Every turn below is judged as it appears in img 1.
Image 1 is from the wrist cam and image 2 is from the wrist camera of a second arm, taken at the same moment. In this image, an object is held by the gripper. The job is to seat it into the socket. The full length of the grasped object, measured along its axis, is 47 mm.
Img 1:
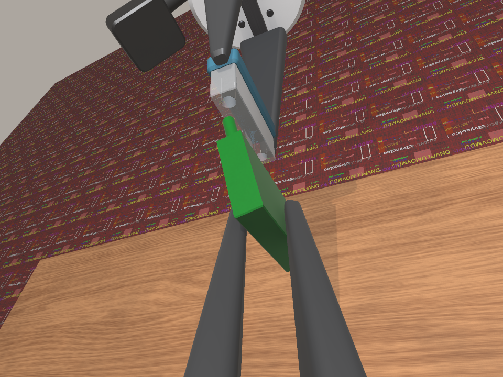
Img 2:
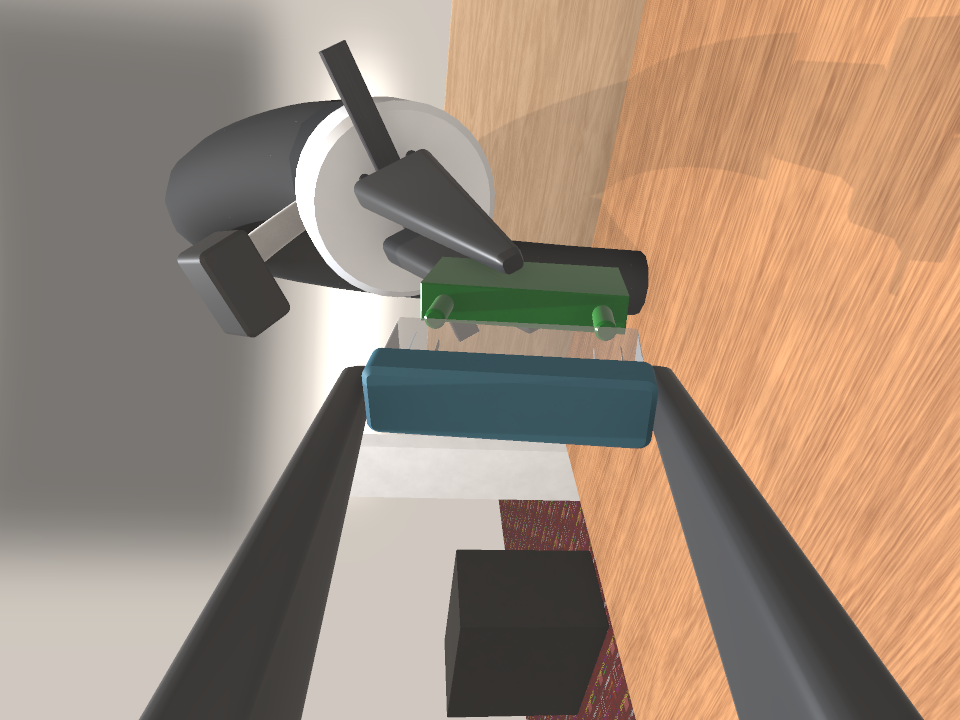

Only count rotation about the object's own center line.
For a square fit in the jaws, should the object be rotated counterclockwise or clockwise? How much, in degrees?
clockwise, 23°
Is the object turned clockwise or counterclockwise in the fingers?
counterclockwise
